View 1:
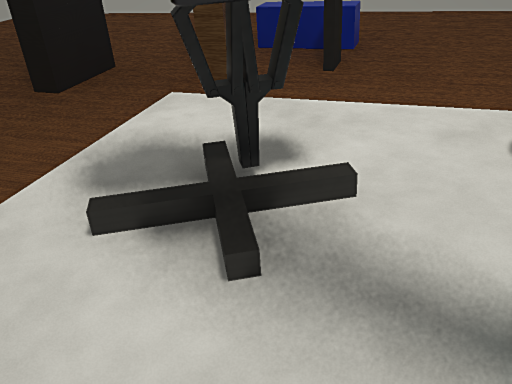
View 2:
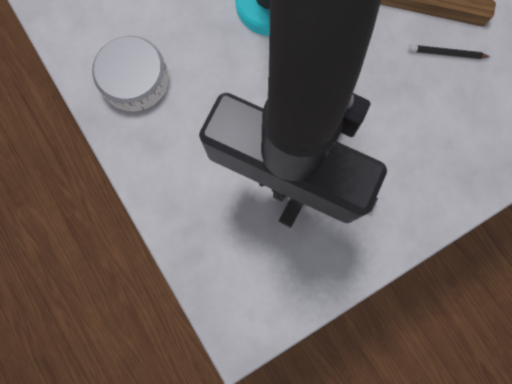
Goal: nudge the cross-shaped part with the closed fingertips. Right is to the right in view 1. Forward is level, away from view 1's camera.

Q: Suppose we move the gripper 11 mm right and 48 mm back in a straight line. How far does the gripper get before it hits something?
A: About 26 mm
